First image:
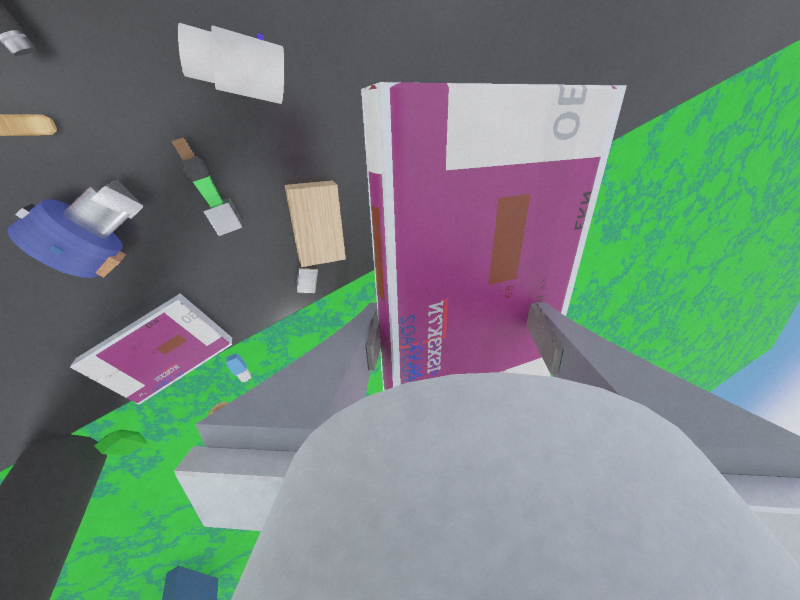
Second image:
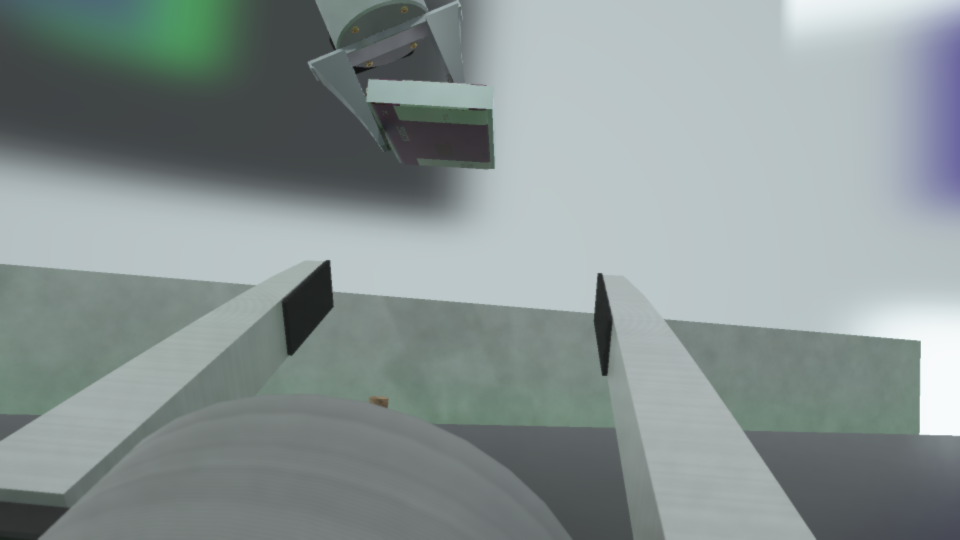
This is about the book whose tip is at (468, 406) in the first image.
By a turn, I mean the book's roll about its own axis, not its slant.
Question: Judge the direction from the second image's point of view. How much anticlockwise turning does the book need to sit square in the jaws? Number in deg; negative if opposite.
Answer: 28

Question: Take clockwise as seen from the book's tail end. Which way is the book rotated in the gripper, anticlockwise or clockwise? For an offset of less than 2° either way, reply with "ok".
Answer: Anticlockwise
